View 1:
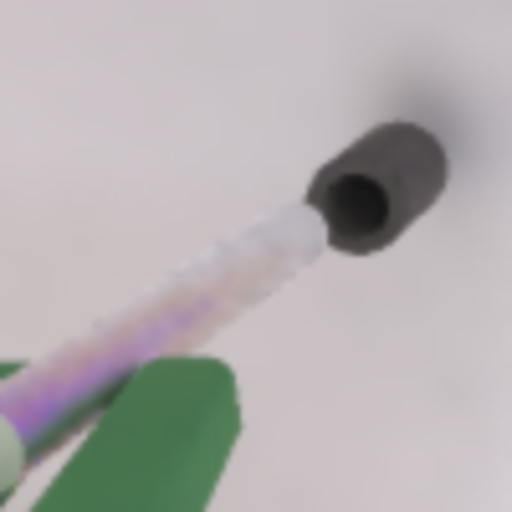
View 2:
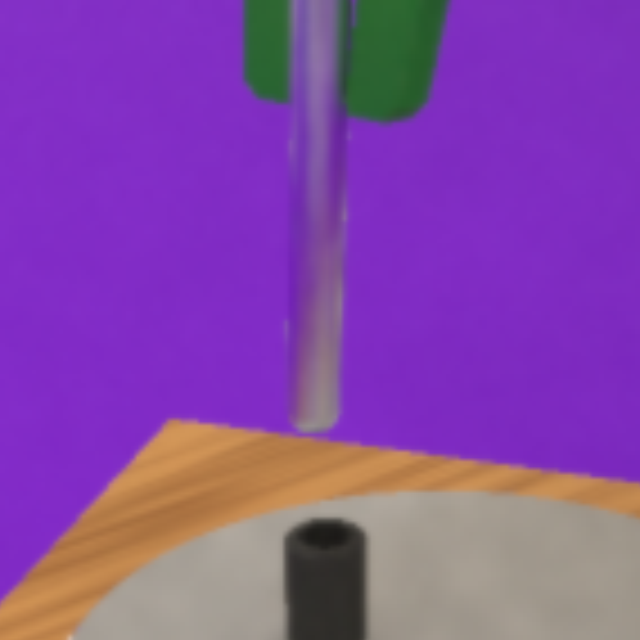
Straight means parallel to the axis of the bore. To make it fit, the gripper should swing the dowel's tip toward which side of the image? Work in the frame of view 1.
Left

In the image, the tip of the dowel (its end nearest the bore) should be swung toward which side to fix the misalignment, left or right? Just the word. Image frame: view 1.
left

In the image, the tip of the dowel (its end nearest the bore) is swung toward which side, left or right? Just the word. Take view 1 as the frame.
right

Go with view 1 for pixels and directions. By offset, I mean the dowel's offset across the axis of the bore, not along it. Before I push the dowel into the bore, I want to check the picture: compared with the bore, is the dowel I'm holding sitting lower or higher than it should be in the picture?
higher
